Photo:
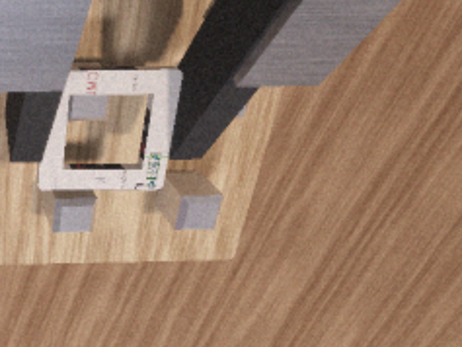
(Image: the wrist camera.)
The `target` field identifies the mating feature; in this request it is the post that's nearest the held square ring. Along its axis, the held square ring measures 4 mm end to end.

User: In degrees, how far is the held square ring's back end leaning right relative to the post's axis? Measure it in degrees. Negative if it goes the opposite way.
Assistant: -2
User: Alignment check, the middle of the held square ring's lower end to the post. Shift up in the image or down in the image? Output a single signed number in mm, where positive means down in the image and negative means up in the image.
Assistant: -5.2
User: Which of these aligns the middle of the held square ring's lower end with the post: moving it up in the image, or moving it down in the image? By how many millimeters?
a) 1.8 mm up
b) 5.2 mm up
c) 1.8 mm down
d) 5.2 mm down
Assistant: b
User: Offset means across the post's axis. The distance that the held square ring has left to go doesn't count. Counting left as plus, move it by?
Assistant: 2.3 mm
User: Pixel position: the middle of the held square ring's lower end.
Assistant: (102, 128)
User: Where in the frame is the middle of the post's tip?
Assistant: (89, 102)
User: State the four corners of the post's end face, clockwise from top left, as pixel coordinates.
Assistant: (74, 86), (108, 85), (104, 117), (70, 118)
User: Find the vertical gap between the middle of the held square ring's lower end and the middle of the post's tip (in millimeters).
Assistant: 8.3
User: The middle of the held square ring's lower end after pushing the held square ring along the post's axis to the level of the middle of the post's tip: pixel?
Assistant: (94, 117)
